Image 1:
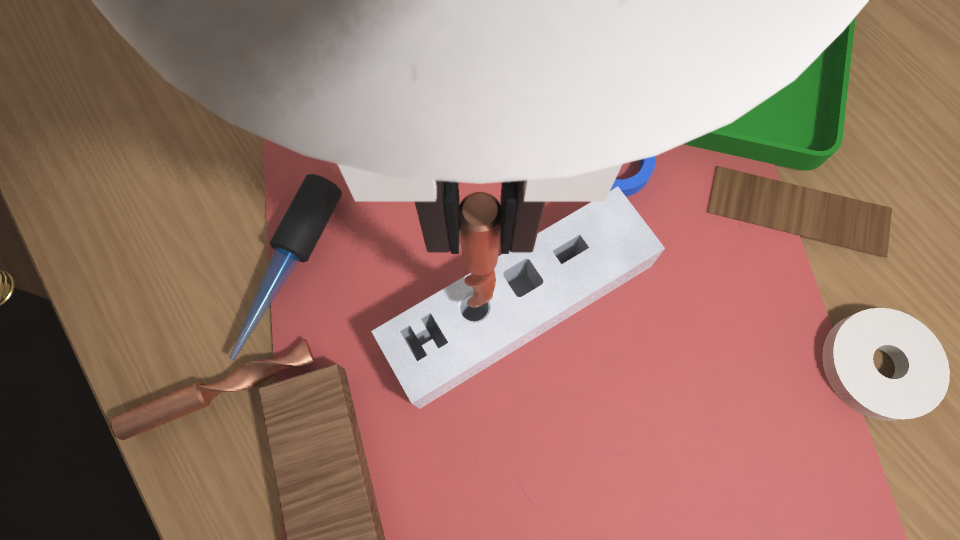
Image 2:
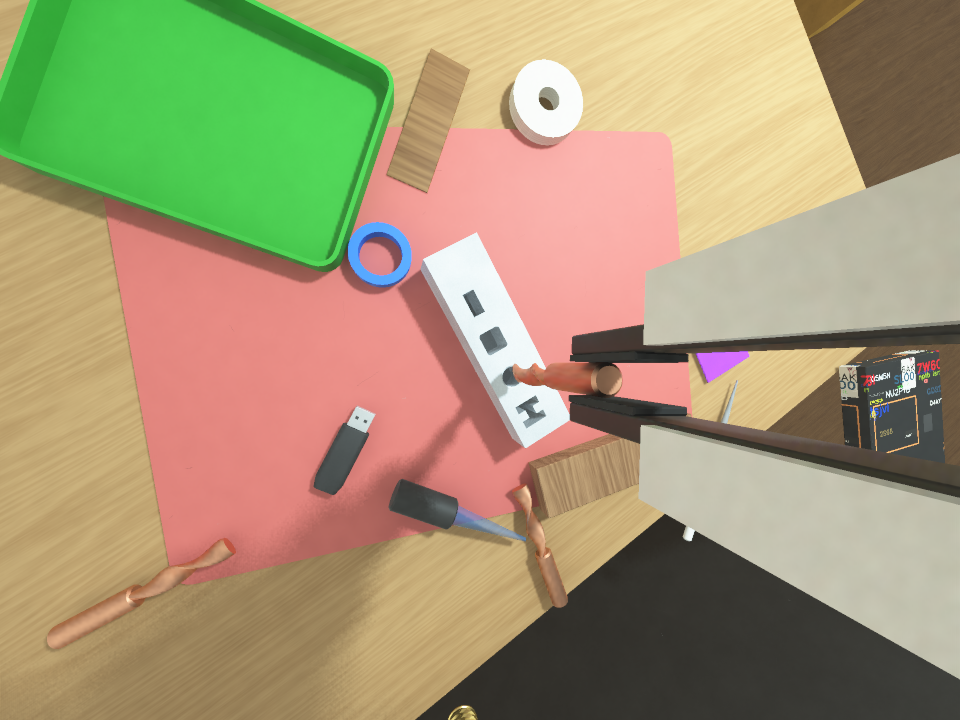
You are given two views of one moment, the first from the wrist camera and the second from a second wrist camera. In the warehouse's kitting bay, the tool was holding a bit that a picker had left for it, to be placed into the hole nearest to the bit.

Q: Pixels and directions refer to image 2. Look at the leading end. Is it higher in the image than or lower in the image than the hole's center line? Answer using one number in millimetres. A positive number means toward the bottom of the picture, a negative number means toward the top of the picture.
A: -3

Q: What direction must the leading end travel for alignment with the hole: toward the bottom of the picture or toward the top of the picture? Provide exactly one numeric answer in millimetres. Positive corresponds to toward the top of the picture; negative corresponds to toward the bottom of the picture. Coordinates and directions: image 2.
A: -3

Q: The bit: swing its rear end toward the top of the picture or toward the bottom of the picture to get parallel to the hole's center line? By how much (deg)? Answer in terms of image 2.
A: down, 2 deg

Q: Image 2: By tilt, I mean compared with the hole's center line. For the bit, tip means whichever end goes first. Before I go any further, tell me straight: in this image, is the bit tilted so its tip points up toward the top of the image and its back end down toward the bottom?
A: No

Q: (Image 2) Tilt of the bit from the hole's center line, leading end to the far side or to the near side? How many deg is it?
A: 0 deg

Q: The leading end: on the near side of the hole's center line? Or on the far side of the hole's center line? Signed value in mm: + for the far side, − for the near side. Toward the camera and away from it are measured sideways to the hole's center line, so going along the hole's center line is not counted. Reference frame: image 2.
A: -1

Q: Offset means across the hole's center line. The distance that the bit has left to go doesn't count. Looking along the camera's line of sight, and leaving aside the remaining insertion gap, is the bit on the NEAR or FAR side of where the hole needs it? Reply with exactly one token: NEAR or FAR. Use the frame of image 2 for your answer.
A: NEAR
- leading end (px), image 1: (480, 299)
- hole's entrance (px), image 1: (474, 306)
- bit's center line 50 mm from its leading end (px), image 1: (480, 257)
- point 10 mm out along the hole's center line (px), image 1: (473, 300)
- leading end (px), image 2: (517, 373)
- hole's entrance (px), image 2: (512, 376)
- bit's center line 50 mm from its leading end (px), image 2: (557, 376)
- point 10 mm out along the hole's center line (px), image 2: (518, 378)
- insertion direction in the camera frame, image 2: [-0.22, -0.04, 0.98]
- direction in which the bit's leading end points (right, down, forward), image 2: [-0.22, 0.00, 0.98]
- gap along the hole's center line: 10 mm
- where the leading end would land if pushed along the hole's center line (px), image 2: (511, 372)
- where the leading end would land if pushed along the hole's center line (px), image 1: (480, 305)
